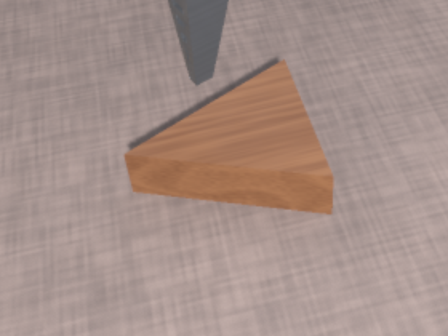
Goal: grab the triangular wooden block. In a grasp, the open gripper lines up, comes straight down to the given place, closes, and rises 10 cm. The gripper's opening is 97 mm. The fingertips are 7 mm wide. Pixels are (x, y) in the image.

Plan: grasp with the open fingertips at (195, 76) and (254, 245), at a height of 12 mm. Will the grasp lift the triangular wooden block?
Yes.
